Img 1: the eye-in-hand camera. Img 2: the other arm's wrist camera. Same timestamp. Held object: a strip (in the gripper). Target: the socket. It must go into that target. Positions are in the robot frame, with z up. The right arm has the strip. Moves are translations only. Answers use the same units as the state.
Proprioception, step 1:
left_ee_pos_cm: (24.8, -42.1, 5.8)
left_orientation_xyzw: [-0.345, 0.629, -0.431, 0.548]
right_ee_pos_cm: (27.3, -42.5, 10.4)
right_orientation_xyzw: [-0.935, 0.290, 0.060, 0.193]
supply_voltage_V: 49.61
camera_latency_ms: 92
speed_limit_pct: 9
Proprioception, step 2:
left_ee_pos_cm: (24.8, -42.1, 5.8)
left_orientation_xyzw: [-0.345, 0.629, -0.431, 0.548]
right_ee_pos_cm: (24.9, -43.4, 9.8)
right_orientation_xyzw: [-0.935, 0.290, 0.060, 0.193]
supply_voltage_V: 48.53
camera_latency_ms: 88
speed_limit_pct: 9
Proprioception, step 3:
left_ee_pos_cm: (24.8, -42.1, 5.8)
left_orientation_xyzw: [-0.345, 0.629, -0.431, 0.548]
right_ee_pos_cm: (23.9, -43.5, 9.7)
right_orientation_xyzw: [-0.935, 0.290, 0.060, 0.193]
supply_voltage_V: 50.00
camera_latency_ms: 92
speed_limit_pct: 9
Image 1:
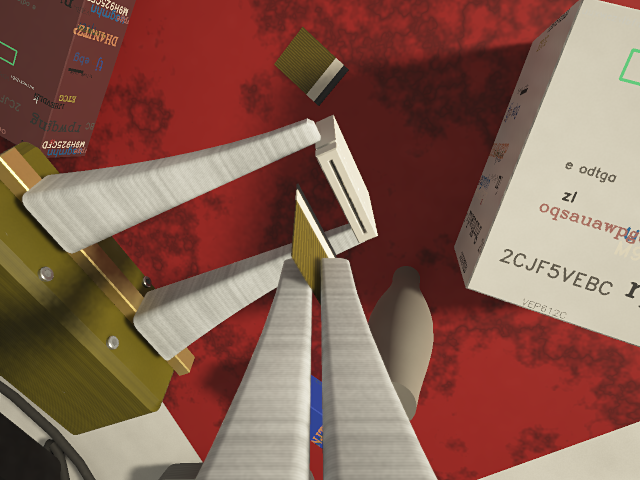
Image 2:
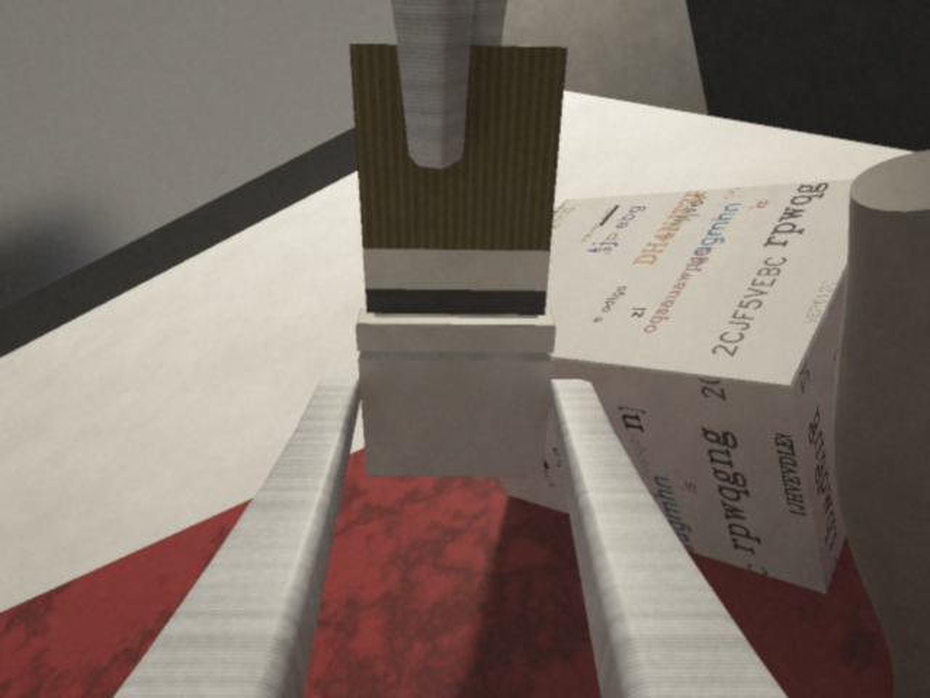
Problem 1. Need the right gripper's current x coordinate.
23.9 cm
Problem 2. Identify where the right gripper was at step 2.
(24.9, -43.4, 9.8)
